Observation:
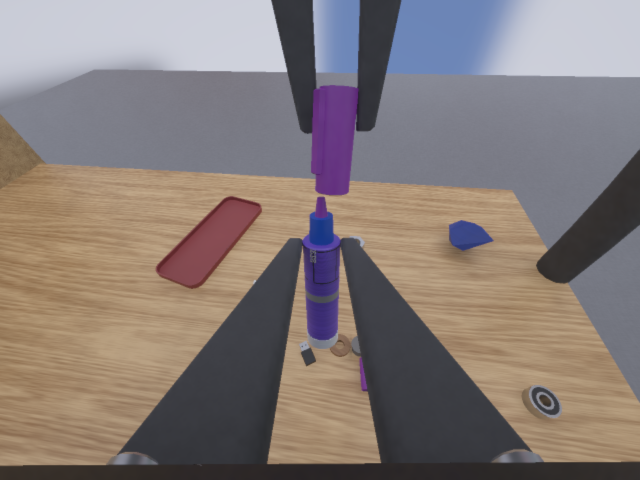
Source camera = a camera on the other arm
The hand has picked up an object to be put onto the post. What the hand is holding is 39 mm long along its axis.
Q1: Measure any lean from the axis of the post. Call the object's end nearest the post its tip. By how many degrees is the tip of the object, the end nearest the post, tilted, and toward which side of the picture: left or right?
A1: 3° to the left

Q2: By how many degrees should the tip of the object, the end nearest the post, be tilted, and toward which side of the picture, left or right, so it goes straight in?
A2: 3° to the right

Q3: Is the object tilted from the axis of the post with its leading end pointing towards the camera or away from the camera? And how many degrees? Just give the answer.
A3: towards, 5°

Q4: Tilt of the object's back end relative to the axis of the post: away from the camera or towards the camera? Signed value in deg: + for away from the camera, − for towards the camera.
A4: +5

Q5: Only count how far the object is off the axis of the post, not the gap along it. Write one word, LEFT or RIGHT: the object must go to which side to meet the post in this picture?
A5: LEFT

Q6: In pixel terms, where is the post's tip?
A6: [321, 197]

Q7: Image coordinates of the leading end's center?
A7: [331, 191]

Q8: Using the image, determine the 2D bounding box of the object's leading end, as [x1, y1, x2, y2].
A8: [315, 187, 348, 195]

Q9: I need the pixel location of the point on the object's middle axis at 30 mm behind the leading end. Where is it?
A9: [337, 115]

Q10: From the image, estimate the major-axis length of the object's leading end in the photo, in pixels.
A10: 33 px

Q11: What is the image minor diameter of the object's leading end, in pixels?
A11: 8 px

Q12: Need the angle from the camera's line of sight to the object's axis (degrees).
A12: 77°

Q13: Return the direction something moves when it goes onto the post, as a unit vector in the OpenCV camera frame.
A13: [0.01, 0.87, 0.49]

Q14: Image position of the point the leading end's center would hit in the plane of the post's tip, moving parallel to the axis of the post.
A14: [331, 197]

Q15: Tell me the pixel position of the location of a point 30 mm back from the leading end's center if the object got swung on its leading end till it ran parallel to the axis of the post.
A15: [332, 115]
